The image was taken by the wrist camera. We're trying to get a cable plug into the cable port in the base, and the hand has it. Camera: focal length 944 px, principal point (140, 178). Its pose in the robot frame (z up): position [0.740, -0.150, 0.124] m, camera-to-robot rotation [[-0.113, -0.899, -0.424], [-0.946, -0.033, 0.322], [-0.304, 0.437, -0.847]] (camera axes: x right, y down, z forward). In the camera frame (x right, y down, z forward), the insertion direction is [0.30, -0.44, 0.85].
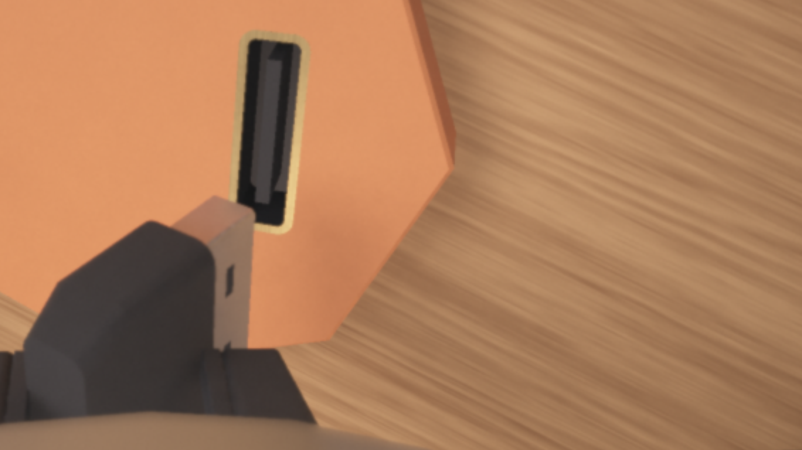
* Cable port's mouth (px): (266, 136)
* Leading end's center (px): (230, 289)
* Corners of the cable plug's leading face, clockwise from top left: (212, 192), (256, 209), (247, 379), (207, 359)
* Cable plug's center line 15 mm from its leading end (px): (155, 353)
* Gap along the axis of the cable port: 16.2 mm
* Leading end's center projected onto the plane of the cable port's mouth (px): (256, 226)
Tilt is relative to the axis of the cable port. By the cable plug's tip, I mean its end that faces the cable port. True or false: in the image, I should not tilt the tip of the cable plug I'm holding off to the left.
False
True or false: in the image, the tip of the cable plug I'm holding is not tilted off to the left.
True
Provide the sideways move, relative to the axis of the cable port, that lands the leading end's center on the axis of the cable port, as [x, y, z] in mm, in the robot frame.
[13.6, -2.2, 0.0]
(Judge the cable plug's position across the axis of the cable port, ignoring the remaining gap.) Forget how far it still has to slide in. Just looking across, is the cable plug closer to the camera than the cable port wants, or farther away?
farther away
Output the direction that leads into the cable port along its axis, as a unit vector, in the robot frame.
[0.00, 0.00, -1.00]
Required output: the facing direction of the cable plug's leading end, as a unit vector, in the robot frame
[0.01, -0.37, -0.93]
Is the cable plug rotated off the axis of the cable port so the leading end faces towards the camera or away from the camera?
Towards
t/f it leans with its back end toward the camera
false
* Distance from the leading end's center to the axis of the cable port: 13.8 mm
